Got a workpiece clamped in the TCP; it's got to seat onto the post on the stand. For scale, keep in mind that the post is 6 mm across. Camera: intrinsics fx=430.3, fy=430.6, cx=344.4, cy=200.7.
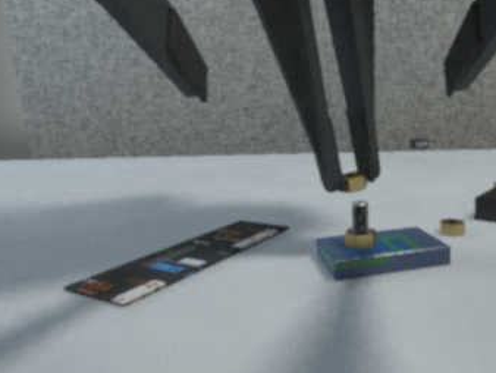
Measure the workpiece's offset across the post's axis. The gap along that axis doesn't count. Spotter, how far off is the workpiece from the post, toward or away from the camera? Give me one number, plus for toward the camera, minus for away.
-11.8 mm
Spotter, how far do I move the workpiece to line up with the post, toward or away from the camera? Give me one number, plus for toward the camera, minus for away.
+11.8 mm
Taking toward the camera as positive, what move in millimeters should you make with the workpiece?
11.8 mm
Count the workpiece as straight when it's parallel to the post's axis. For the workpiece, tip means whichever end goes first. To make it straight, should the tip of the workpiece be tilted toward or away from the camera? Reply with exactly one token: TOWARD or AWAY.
TOWARD
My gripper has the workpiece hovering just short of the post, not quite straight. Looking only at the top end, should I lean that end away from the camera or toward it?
Away from the camera.
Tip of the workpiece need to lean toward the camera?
Yes
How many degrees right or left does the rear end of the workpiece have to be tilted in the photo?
9° right.
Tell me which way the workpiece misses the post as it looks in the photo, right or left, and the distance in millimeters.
Left, 1.9 millimeters
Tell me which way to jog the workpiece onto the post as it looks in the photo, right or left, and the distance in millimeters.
Right, 1.9 millimeters
